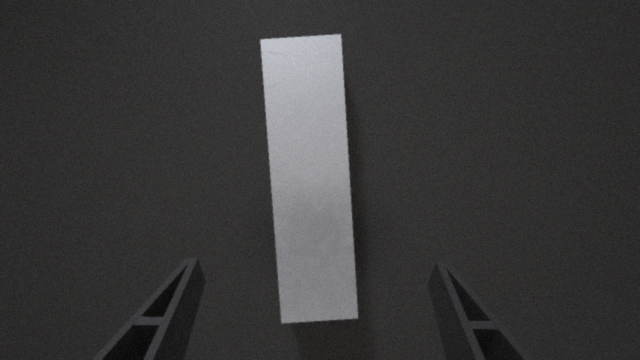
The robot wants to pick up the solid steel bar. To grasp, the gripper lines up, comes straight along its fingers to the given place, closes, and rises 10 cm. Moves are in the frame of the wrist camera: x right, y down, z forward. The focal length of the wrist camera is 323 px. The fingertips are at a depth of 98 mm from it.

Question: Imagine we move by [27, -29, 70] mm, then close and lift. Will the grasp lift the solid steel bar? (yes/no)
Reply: no

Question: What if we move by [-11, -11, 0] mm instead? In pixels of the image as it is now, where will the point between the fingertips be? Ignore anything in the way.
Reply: [281, 235]

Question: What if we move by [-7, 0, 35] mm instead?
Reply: [301, 247]

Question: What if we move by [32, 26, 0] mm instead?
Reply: [421, 356]

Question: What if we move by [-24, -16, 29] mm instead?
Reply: [256, 209]

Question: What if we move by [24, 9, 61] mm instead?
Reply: [367, 254]

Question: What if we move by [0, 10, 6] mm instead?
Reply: [317, 298]

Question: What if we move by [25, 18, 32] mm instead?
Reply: [380, 294]
